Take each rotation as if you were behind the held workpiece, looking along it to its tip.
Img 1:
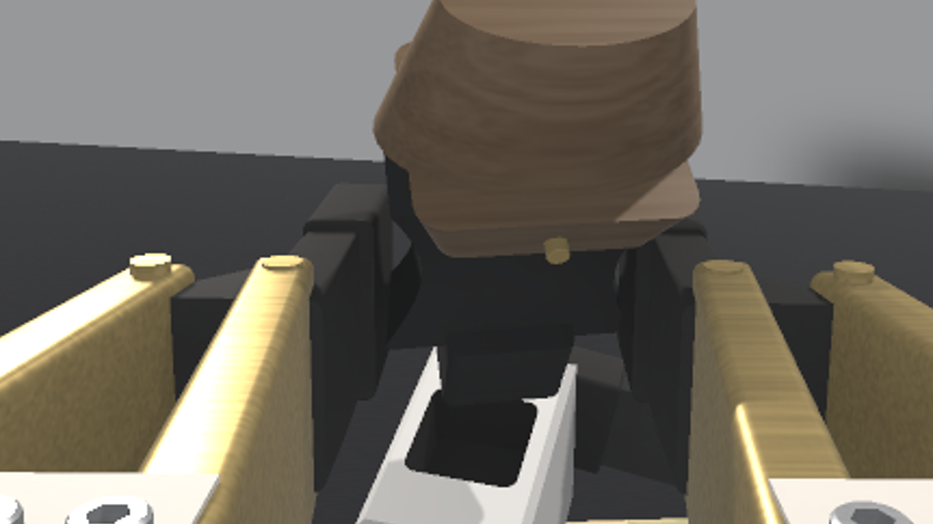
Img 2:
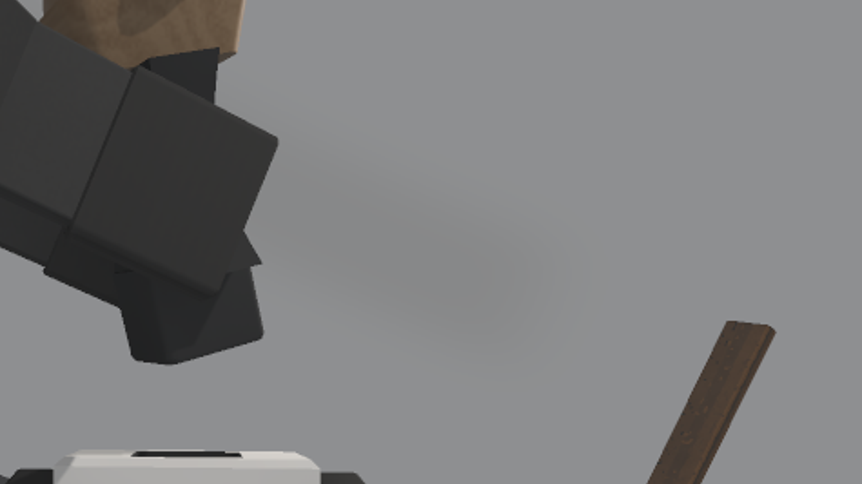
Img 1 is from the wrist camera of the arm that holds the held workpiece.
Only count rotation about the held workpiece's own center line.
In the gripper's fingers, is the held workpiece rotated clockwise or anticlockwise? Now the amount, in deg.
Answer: anticlockwise, 9.7°
